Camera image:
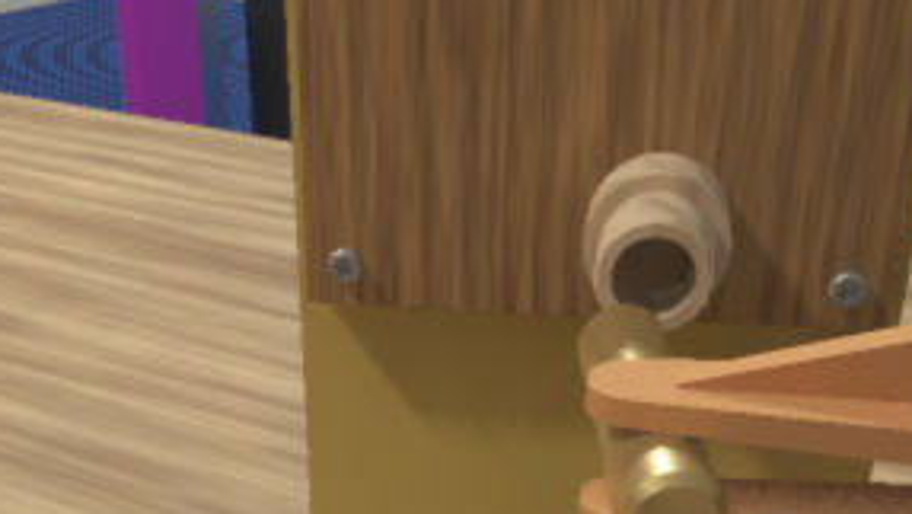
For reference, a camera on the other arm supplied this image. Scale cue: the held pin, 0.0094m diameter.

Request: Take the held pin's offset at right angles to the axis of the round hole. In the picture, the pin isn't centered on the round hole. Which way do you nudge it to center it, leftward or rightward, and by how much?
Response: Rightward, 2.9 mm
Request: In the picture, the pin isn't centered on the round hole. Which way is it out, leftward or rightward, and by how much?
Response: Leftward, 2.9 mm
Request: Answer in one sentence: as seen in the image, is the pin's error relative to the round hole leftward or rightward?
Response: Its error is leftward.
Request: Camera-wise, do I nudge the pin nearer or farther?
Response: nearer
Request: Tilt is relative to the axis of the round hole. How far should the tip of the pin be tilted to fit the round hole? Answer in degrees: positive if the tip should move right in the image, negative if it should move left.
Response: +9°
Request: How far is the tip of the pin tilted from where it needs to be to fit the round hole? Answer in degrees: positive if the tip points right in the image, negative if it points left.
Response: -9°
